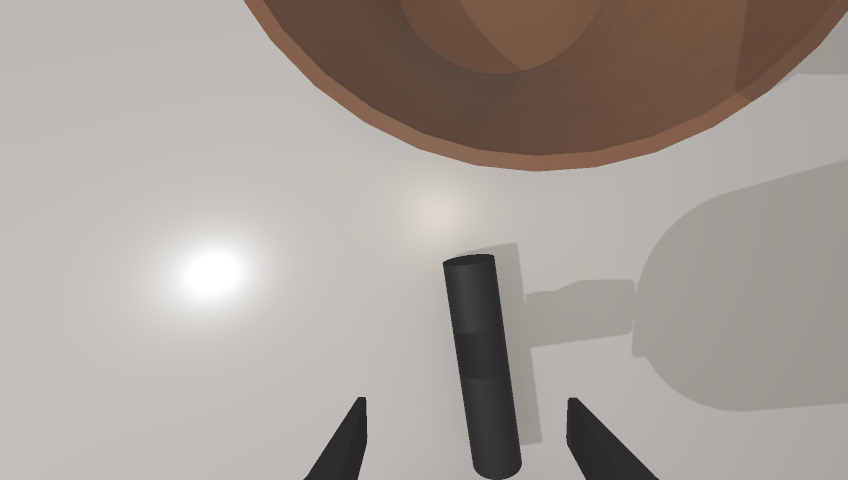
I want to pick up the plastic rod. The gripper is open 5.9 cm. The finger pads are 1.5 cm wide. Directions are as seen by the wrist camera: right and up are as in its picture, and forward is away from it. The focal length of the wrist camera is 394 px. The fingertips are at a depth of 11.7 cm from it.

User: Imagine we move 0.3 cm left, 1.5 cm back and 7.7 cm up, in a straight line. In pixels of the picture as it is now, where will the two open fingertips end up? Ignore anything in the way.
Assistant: [347, 148] and [577, 146]

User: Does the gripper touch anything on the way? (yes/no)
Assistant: yes
